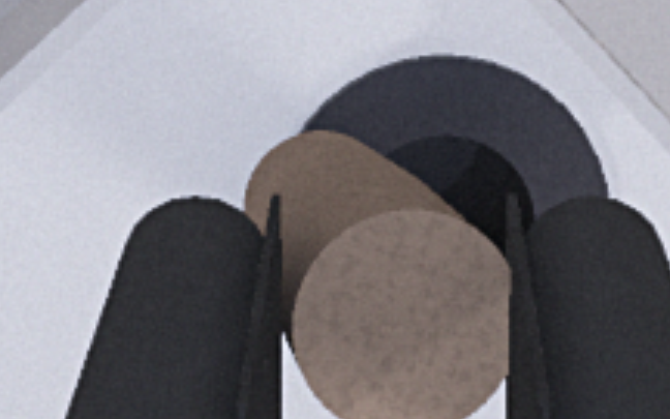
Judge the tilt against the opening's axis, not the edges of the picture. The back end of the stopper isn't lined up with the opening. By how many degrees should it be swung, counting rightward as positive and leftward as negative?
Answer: -6°
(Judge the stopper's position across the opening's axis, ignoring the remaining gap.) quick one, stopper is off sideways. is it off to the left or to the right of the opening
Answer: to the left
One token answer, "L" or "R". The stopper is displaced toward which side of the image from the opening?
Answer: L
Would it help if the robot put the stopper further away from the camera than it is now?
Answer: Yes
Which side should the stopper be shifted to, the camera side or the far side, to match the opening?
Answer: The far side, 5.2 mm.
